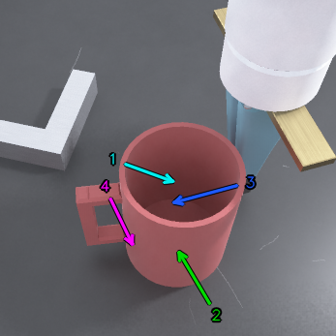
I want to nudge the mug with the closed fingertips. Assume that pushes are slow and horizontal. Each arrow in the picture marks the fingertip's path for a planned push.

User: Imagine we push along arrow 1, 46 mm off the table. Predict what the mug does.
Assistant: It slides, and turns clockwise by about 35° (seen from above).

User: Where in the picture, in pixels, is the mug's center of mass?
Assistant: (168, 215)

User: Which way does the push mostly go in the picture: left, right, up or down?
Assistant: right

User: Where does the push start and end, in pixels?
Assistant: From (125, 164) to (172, 181)
